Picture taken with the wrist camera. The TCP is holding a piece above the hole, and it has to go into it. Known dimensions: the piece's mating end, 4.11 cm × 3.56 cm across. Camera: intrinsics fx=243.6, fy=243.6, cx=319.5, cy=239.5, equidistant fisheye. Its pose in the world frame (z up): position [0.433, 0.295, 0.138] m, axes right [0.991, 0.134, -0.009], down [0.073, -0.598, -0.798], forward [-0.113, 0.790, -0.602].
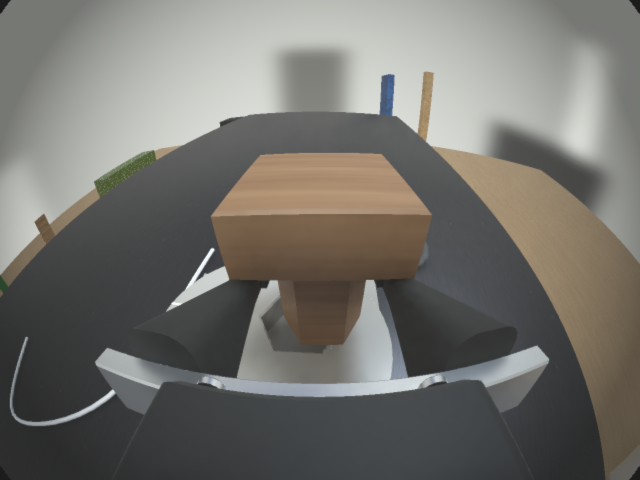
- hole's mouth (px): [301, 318]
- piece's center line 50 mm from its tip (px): [321, 240]
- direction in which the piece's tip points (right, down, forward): [0.01, 0.82, 0.57]
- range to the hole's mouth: 13.4 cm
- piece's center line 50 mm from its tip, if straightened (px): [321, 243]
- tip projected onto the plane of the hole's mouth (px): [322, 317]

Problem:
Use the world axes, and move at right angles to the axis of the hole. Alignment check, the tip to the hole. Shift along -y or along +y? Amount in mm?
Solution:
-y, 2.2 mm

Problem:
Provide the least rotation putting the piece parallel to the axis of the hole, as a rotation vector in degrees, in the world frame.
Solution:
[2, 0, 0]

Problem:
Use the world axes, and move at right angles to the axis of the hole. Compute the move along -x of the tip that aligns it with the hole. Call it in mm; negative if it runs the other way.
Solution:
10.9

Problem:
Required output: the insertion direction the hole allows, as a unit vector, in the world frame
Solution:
[0.00, 0.00, -1.00]

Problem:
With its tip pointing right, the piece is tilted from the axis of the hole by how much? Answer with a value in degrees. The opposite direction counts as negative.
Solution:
-0.2

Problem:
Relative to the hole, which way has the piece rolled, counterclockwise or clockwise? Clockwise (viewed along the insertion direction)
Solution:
counterclockwise

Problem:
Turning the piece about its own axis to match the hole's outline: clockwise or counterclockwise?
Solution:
clockwise

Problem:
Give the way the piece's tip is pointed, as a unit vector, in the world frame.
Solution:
[0.01, -0.04, -1.00]

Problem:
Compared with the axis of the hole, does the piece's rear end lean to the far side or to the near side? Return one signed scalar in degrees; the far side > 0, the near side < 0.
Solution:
2.5
